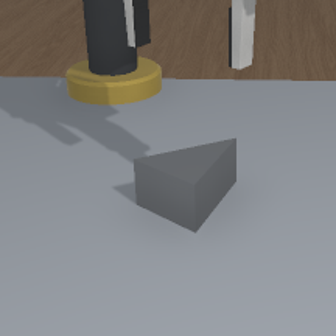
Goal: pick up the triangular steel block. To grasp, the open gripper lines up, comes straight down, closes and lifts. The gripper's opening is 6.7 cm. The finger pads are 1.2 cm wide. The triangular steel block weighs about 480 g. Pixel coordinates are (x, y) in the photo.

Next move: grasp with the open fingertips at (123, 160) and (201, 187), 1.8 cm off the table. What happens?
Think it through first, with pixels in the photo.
Way in: a finger hits the triangular steel block at (208, 164).
Answer: A finger hits the triangular steel block on the way in.
